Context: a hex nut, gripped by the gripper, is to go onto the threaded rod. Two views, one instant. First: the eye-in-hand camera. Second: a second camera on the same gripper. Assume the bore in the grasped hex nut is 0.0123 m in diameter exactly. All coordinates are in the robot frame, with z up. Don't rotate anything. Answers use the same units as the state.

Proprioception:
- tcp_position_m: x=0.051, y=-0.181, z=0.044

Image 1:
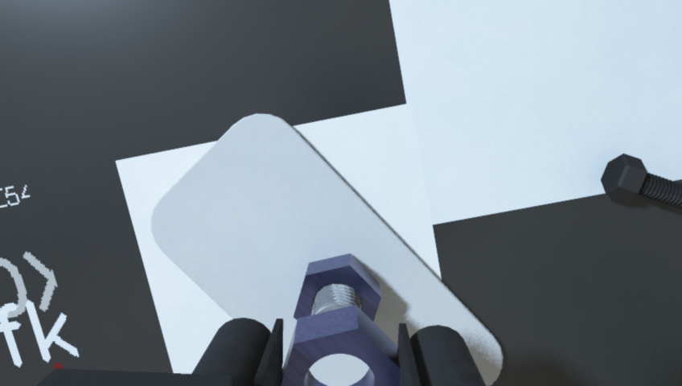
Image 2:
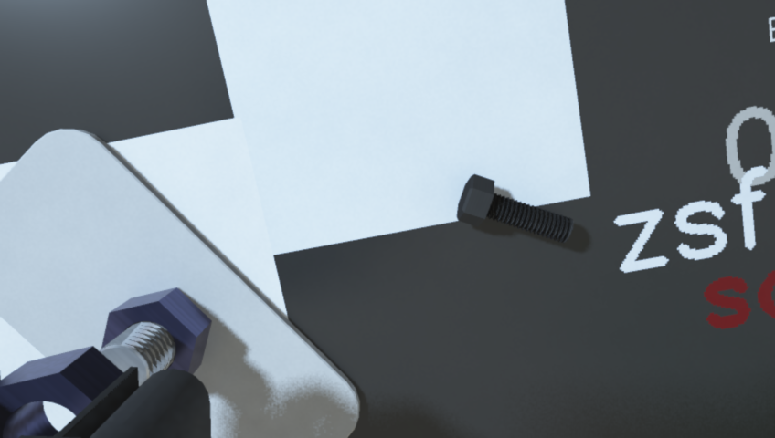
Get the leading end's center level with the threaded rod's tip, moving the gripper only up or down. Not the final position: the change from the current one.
x=0.000, y=0.000, z=-0.015
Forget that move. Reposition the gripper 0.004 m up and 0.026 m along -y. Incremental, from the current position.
x=0.000, y=-0.026, z=0.004
